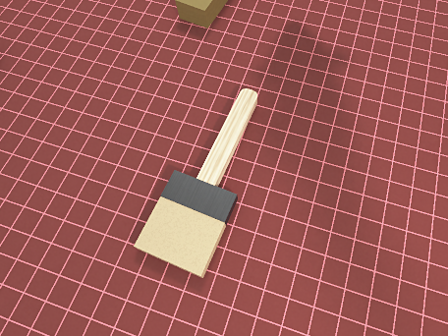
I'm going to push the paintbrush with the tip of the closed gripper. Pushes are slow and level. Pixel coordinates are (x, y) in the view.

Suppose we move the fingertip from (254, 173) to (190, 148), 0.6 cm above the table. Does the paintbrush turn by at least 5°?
Yes.
